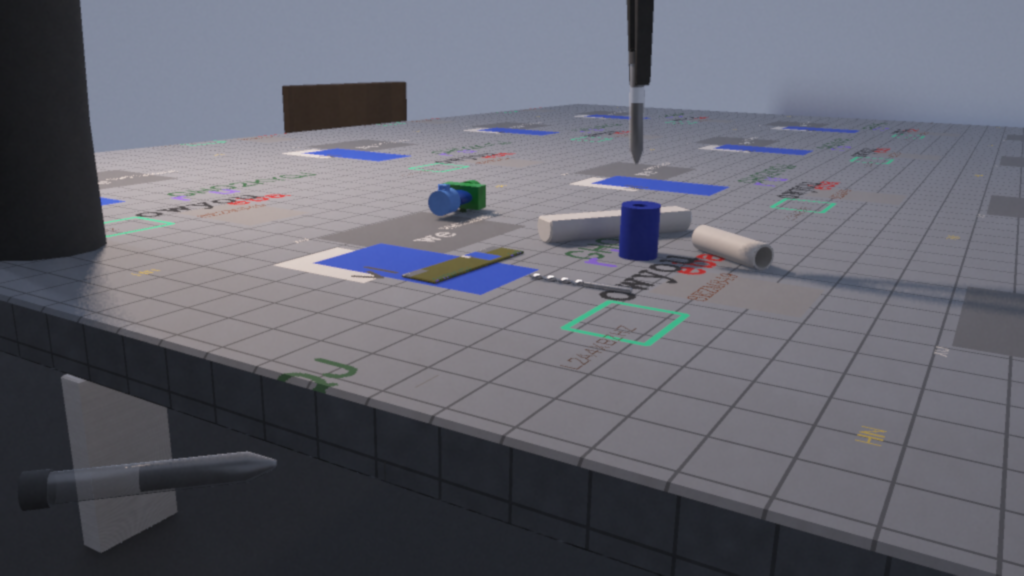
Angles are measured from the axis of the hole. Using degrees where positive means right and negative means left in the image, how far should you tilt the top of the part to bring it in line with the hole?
3°
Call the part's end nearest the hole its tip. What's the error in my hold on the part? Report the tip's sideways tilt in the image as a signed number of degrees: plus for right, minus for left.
3°
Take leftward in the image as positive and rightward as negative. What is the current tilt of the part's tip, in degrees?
-3°
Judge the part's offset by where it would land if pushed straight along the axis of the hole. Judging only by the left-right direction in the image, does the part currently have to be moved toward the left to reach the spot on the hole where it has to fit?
No
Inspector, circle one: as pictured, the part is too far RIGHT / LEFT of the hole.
Left
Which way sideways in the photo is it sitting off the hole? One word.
left
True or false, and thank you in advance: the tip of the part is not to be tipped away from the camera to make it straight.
False
